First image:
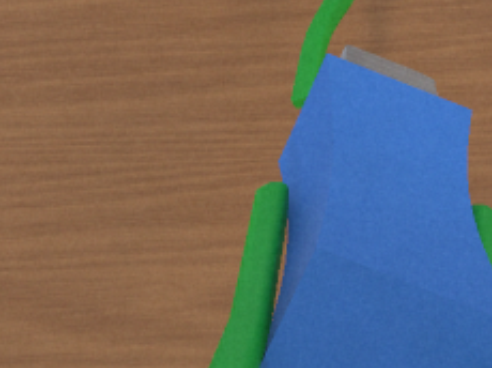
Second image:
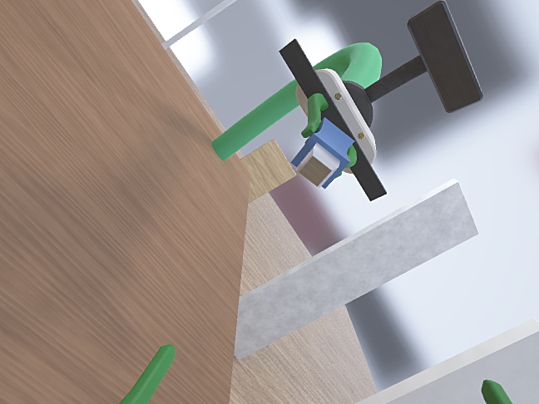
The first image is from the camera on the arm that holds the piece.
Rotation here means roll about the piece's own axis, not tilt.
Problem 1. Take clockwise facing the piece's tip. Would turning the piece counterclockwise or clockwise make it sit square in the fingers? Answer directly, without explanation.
Clockwise
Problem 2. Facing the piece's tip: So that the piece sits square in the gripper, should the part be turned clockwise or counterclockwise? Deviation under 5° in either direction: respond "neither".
Clockwise
